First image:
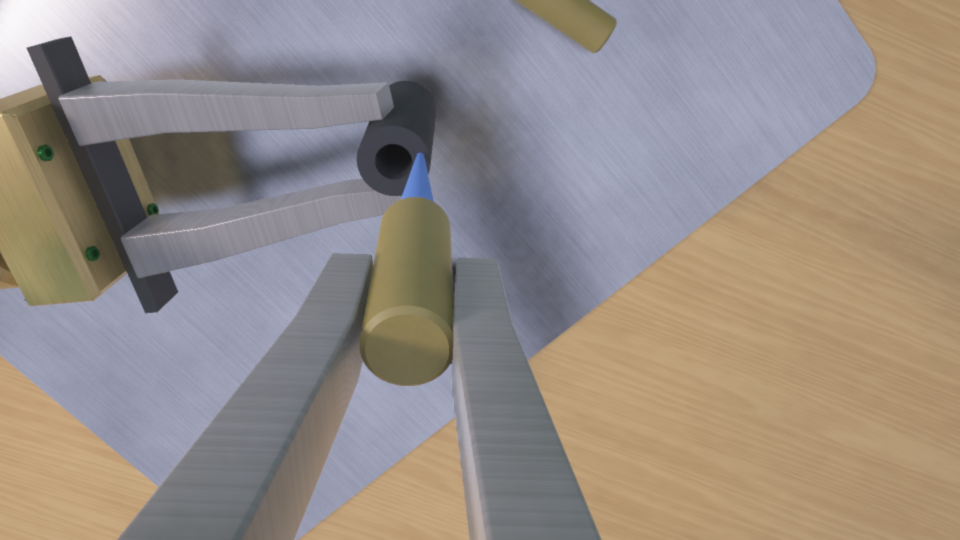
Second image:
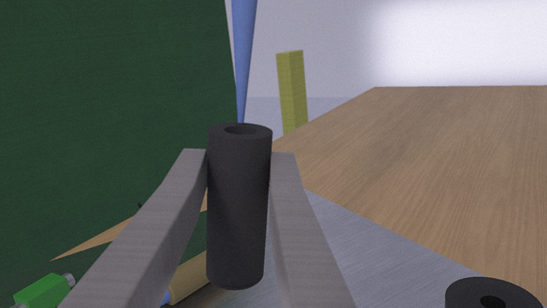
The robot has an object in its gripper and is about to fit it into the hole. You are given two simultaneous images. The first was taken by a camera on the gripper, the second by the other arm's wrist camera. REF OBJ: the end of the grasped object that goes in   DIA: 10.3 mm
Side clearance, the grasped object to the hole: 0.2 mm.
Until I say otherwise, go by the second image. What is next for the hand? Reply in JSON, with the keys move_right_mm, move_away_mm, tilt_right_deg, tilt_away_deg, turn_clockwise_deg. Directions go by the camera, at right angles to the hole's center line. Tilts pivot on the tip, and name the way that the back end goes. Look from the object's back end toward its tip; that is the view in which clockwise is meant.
{"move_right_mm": 0.0, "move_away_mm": -8.0, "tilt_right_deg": 1, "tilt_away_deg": -2, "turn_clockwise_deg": 0}
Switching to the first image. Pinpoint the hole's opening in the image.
(393, 161)
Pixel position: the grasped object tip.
(420, 156)
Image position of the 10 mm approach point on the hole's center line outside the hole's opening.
(390, 174)
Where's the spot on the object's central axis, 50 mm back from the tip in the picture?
(415, 226)
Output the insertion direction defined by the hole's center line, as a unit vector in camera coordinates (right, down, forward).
[-0.02, -0.47, 0.88]
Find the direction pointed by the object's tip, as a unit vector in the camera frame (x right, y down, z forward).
[-0.05, -0.45, 0.89]
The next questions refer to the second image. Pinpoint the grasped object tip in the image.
(240, 122)
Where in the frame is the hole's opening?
(240, 130)
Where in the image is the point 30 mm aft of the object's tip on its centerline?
(243, 31)
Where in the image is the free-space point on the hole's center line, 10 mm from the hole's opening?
(241, 99)
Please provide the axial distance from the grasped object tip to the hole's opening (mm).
0.7 mm
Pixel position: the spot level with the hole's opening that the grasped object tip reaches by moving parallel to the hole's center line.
(240, 124)
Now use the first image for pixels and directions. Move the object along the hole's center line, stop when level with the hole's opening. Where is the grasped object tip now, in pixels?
(420, 155)
